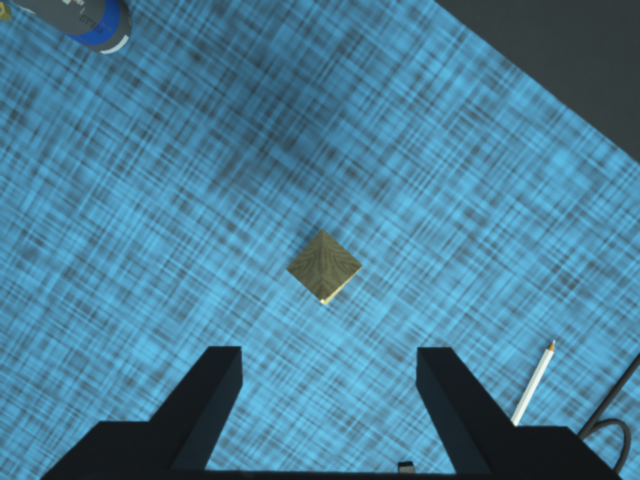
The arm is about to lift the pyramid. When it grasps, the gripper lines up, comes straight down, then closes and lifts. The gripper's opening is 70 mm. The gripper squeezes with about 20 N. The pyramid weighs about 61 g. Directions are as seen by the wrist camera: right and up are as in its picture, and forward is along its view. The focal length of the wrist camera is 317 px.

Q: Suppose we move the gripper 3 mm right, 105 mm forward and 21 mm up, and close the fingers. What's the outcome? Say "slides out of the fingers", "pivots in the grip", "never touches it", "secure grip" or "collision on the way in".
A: secure grip

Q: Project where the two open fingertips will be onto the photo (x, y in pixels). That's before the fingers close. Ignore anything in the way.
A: (281, 280) and (376, 280)

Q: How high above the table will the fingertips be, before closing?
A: 74 mm
